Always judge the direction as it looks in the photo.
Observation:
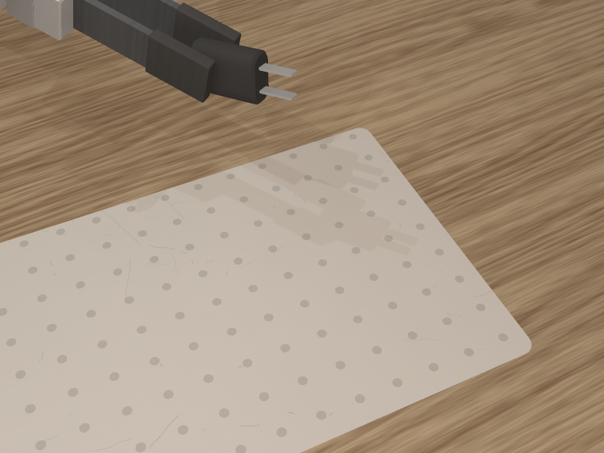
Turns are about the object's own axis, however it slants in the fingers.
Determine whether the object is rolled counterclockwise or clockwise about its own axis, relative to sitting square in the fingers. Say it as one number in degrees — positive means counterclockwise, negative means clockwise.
-13
